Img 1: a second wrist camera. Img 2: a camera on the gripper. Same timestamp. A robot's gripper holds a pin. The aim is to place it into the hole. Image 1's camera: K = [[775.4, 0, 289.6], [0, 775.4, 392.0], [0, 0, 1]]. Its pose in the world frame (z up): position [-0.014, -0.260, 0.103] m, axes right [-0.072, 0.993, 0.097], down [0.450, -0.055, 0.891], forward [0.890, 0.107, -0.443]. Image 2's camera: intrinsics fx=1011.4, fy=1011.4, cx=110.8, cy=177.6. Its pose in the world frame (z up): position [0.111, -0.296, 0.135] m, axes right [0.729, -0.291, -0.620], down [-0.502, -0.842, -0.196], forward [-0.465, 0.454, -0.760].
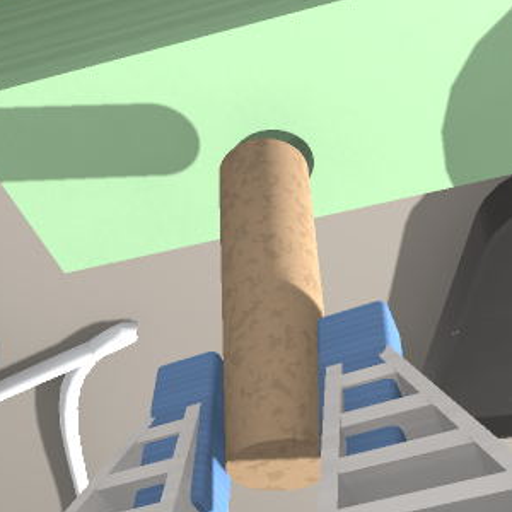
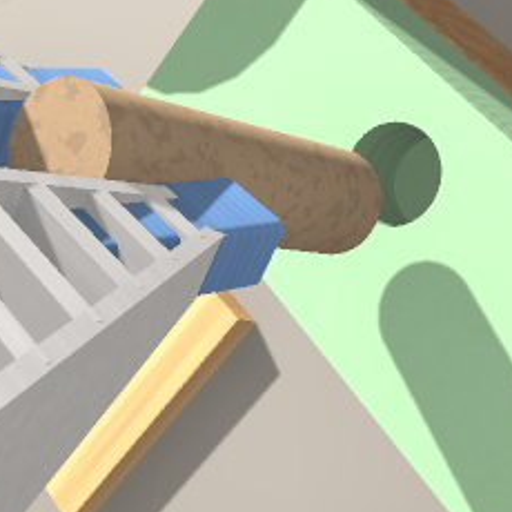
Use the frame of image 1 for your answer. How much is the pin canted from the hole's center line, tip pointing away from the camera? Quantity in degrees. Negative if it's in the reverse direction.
-2

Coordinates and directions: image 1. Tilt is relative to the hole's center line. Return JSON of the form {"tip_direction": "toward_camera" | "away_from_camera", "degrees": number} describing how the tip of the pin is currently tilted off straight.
{"tip_direction": "toward_camera", "degrees": 2}

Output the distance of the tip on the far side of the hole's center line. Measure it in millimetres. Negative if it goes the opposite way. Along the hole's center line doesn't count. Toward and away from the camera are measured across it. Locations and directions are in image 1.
-5.1

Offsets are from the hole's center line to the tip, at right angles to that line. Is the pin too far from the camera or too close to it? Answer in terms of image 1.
Too close to the camera, by 5.1 mm.

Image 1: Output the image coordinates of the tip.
(263, 174)

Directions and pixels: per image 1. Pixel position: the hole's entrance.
(271, 165)

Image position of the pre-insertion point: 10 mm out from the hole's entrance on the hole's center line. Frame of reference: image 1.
(275, 210)

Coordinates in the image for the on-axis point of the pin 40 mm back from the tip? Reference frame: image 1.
(279, 412)

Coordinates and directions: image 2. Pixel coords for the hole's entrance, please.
(391, 174)

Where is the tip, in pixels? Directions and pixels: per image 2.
(332, 201)

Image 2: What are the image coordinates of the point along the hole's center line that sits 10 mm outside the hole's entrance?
(349, 165)

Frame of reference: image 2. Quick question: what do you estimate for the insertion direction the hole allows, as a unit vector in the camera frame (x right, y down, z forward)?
[0.70, 0.10, 0.71]

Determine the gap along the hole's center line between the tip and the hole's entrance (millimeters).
8.0 mm

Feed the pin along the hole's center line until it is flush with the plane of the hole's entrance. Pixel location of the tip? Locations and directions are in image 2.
(366, 206)

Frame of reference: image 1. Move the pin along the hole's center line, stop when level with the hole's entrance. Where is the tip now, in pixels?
(261, 138)

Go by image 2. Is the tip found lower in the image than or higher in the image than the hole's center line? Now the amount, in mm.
Lower, 4.6 mm

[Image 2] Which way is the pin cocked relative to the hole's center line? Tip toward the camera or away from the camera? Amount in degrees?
Away, 1°
